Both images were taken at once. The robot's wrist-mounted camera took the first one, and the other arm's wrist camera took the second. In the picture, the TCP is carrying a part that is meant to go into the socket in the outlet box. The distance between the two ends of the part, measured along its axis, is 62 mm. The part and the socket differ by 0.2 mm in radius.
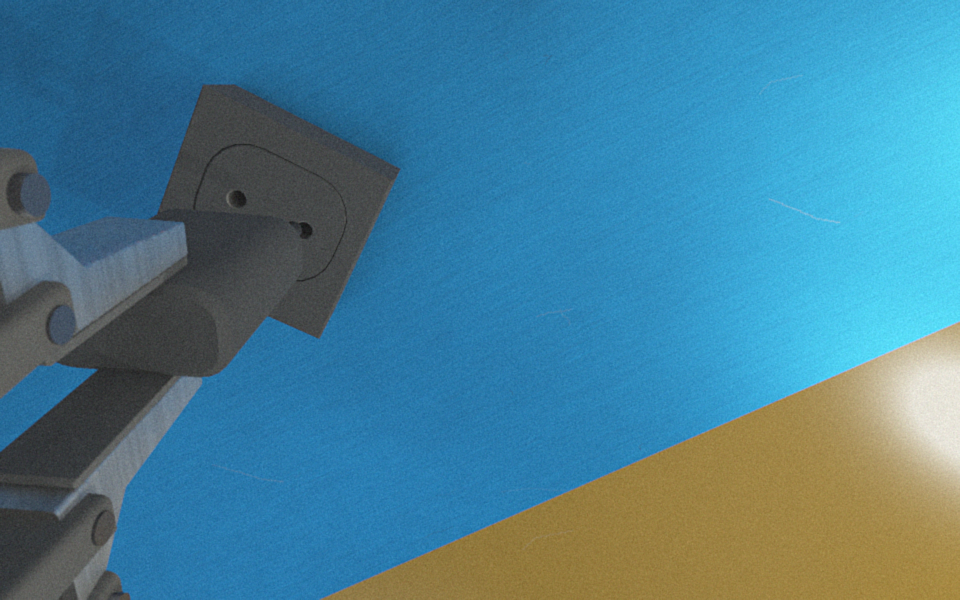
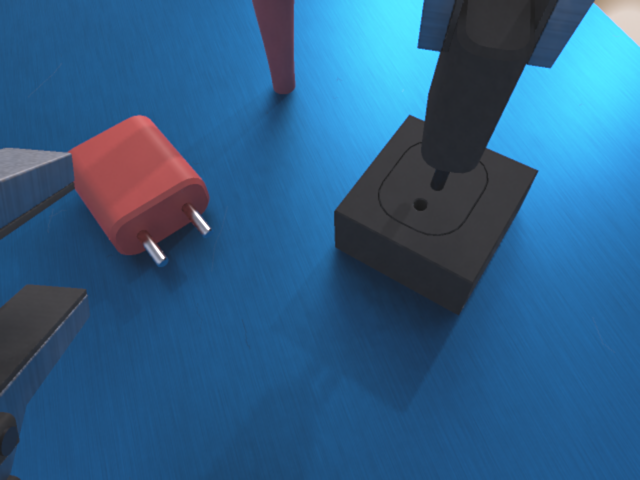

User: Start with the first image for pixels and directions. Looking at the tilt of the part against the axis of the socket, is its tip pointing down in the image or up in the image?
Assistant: Up

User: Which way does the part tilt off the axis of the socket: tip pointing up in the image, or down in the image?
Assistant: Up

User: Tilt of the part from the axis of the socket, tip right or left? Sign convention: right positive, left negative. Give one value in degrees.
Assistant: +4

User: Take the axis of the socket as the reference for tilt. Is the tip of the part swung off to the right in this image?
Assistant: Yes.

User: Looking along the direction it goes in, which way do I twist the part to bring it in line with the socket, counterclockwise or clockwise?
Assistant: Twist it 23° clockwise.

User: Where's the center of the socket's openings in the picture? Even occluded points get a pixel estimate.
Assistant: (270, 215)

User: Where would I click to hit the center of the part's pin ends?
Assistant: (256, 225)

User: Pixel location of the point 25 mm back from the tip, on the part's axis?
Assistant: (215, 258)

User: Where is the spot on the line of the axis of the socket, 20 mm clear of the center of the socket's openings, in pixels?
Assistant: (247, 231)

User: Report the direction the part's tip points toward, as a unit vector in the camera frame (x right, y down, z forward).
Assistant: [0.03, -0.40, 0.92]

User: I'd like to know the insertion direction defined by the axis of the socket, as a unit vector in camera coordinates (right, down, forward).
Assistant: [-0.03, -0.34, 0.94]

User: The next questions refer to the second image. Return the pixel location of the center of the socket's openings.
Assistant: (433, 185)

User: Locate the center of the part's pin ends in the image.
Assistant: (439, 162)

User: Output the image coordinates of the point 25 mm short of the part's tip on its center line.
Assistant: (458, 110)

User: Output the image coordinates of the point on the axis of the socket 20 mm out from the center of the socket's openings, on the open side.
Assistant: (442, 147)

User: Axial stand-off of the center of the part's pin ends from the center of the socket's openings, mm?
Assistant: 12.8 mm

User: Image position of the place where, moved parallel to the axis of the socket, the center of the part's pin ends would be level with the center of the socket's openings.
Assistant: (433, 185)

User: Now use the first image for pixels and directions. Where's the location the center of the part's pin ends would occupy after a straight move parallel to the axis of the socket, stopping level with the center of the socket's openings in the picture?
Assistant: (270, 215)
